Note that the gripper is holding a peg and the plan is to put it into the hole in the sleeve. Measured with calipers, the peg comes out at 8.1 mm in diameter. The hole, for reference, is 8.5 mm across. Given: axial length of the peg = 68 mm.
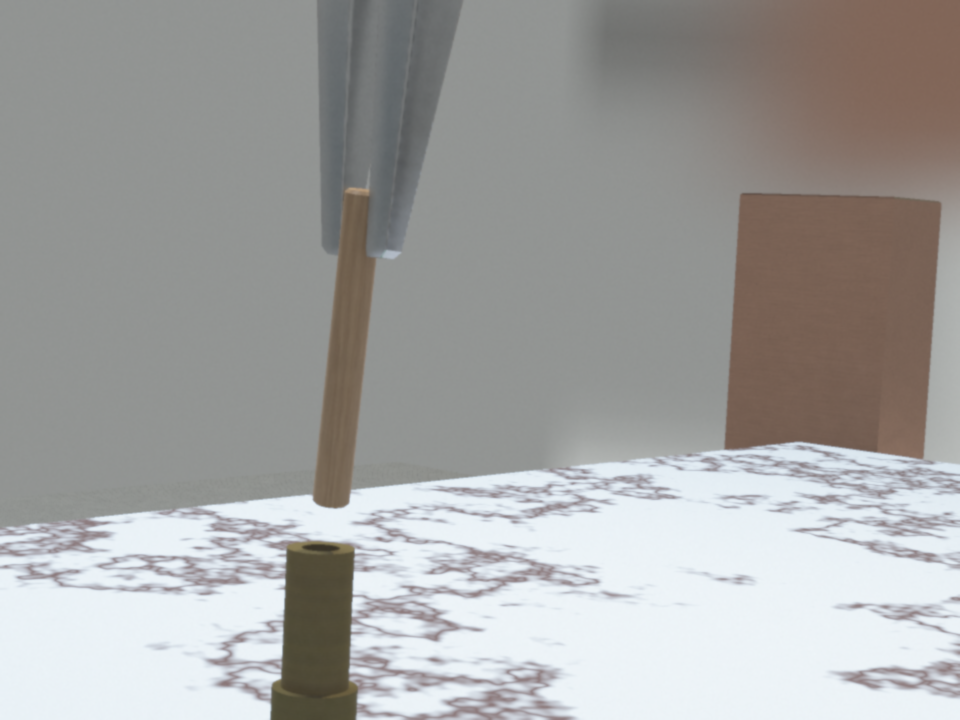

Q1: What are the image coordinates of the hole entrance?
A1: (320, 547)
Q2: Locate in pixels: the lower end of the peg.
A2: (330, 504)
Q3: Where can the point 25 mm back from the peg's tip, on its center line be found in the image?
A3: (342, 391)
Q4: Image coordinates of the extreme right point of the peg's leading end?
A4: (345, 505)
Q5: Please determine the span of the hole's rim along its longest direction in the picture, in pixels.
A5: 39
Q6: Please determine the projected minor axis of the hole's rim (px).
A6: 7
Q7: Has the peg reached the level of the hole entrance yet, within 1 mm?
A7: No
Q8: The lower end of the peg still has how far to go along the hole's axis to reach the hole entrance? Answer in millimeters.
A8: 10.0 mm
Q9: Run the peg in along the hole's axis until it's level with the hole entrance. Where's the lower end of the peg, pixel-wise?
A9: (328, 550)
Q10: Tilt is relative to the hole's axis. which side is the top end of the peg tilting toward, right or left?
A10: right
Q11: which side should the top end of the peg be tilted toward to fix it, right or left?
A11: left
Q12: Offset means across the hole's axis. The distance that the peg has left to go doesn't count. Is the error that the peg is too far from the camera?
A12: No
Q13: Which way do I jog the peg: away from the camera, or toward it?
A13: away
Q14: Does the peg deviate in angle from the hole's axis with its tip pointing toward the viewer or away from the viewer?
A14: Away
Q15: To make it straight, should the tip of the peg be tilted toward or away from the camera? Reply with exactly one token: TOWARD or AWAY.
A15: TOWARD
